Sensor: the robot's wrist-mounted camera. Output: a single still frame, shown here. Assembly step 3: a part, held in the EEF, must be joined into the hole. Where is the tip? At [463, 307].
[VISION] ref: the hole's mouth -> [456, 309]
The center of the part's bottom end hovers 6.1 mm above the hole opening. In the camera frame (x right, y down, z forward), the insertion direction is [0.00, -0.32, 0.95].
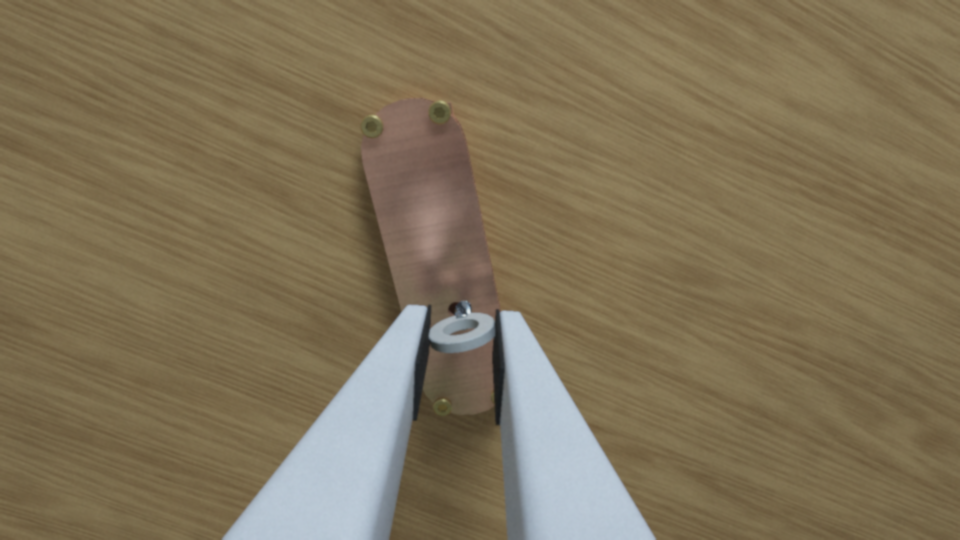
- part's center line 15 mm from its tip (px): [462, 327]
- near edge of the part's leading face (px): [464, 300]
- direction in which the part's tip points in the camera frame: [0.00, -0.32, 0.95]
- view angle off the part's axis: 22°
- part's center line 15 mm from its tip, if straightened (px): [462, 327]
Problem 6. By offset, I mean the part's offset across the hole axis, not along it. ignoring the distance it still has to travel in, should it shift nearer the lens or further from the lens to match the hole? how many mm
further from the lens, 3.4 mm
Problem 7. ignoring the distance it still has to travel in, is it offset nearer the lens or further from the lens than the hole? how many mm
nearer the lens, 3.4 mm
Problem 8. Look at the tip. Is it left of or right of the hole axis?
right
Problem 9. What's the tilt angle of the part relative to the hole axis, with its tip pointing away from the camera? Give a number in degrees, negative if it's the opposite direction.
0
